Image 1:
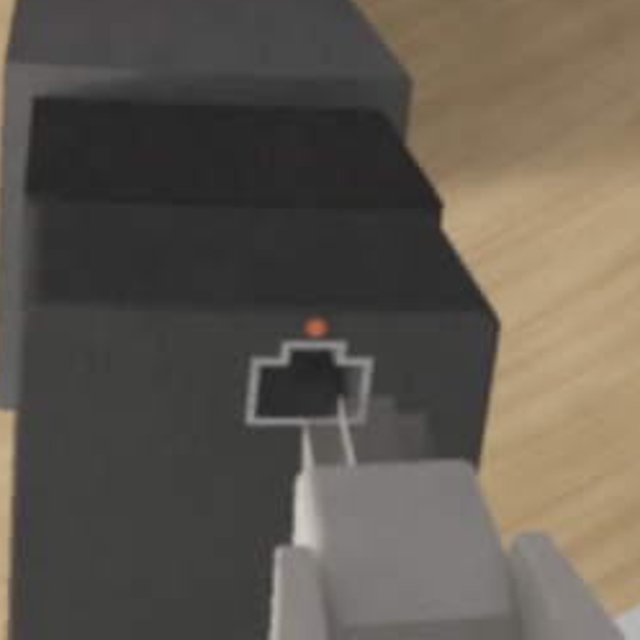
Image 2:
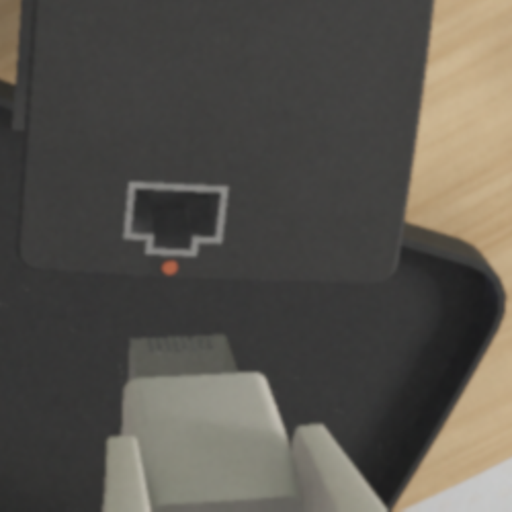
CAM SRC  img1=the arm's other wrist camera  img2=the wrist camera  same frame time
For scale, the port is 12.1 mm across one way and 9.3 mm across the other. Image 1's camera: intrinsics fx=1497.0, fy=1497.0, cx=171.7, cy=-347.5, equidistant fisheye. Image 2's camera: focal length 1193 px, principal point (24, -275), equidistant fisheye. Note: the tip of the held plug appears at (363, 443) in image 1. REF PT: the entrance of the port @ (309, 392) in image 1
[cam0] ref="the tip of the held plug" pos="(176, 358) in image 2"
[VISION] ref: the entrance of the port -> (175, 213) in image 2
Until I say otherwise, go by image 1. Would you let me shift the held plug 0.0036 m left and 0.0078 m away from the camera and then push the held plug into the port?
Not yet. Tilt the held plug's rear end 3° right, pivoting on its leading end. Turn it 4° clockwise, as seen from its rear end. Then make that move, and guide it straight in.
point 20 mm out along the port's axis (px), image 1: (337, 480)
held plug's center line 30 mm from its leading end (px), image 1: (406, 621)
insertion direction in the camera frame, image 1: [-0.06, 0.00, 1.00]
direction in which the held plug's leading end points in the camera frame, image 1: [0.00, 0.00, 1.00]
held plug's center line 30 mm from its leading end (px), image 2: (211, 501)
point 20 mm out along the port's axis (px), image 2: (185, 274)
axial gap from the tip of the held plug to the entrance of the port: 0.0269 m
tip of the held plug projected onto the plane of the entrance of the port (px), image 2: (166, 266)
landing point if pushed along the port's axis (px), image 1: (320, 326)
